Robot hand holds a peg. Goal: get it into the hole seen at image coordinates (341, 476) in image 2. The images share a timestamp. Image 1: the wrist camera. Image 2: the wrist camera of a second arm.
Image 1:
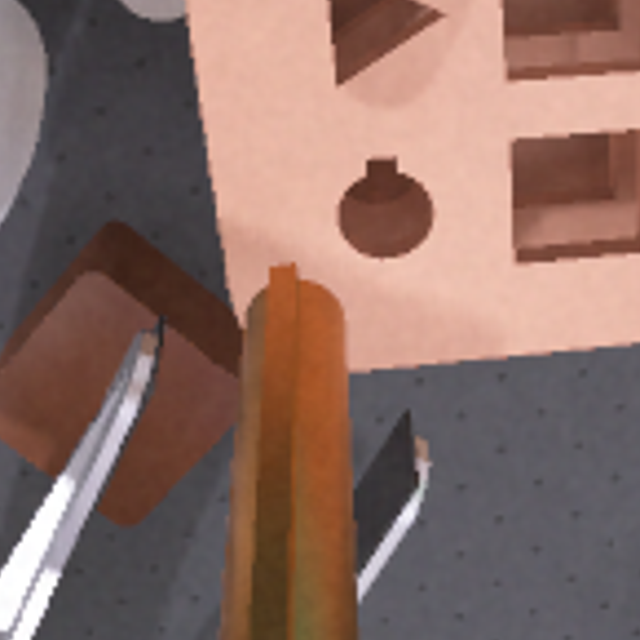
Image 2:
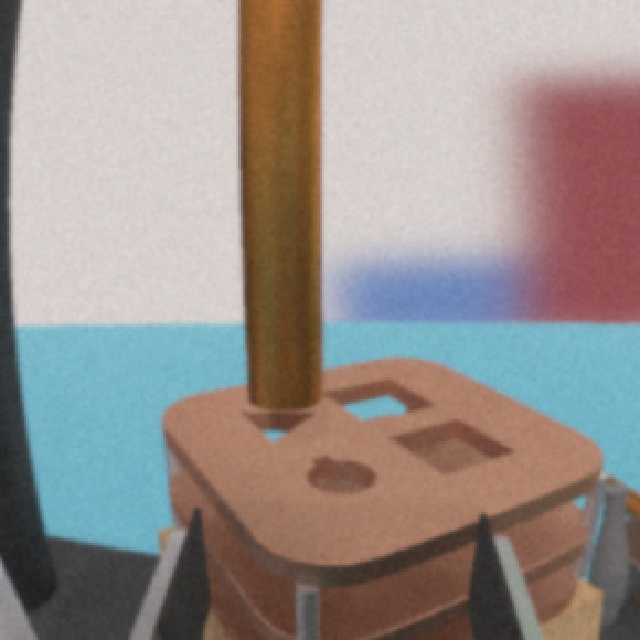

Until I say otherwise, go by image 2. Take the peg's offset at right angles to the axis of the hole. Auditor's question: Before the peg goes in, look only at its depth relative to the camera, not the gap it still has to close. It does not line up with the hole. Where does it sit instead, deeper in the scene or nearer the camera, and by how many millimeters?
Nearer the camera, 12 mm
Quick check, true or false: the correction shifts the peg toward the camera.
False
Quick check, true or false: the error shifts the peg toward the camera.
True
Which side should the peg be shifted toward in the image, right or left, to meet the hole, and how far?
Right, 13 mm
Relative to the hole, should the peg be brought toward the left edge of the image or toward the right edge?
It should be brought toward the right edge.
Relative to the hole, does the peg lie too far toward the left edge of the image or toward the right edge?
It lies too far toward the left edge.
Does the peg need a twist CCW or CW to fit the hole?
It needs a 4.2° twist CW.
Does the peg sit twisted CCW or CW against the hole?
It sits twisted 4.2° CCW.
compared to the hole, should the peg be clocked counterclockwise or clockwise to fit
clockwise
